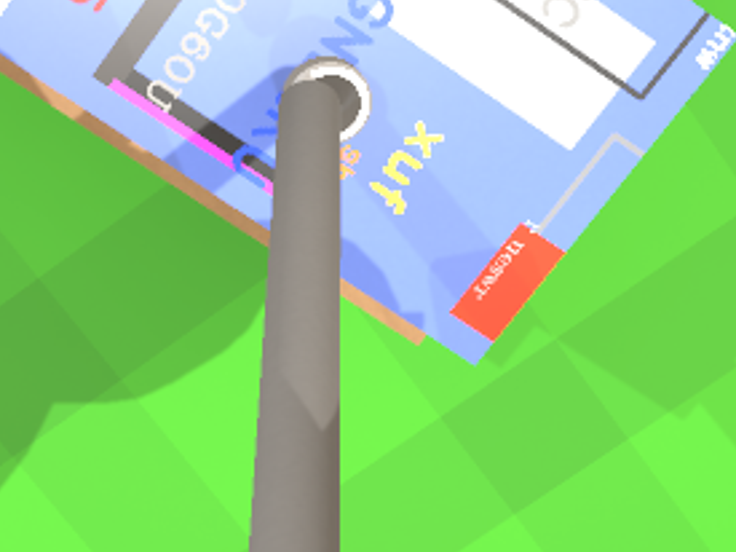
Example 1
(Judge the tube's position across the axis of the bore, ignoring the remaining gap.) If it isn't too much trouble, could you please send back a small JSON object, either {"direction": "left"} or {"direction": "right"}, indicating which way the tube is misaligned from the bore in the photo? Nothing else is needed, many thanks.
{"direction": "left"}

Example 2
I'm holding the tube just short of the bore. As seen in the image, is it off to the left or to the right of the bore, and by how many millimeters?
To the left, 3 mm

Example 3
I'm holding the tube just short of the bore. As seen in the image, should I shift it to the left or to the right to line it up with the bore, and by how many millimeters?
To the right, 3 mm

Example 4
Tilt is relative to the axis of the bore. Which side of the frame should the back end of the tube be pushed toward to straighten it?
Right

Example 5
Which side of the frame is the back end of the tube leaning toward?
Left

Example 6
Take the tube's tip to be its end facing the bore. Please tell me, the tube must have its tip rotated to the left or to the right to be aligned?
To the left.

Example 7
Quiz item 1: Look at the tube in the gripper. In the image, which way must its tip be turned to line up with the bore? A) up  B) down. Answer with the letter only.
B
